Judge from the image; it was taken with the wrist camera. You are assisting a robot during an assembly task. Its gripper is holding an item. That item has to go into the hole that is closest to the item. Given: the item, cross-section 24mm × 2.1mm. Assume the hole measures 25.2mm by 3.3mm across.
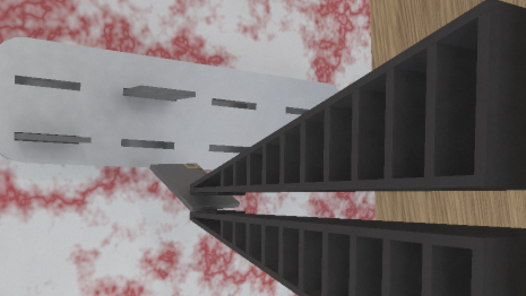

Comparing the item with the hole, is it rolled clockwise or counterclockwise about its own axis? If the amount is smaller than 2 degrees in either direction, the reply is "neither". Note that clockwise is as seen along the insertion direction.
neither
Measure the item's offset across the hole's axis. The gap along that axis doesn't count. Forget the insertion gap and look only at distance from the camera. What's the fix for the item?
Move it toward the camera.
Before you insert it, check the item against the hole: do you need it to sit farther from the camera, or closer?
Closer
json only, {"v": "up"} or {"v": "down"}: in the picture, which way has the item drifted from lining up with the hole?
{"v": "down"}
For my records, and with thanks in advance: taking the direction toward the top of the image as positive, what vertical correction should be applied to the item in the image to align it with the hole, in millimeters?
+8.3 mm
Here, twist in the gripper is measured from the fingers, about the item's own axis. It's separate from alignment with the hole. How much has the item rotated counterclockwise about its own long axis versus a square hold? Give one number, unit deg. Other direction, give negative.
4
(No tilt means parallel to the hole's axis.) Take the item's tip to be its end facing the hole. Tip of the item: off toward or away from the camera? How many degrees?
Toward, 12°
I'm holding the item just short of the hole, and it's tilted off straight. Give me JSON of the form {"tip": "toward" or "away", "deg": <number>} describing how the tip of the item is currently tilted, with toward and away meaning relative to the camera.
{"tip": "toward", "deg": 12}
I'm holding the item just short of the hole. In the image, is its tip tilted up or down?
Up
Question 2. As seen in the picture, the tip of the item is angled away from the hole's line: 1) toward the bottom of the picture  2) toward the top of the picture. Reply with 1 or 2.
2
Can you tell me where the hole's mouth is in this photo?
x=148, y=144
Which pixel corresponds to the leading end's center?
x=173, y=165
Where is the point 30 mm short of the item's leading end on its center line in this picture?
x=213, y=204
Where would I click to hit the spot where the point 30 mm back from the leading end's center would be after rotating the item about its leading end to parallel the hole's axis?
x=208, y=170
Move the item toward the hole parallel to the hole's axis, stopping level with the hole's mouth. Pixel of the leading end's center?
x=160, y=164
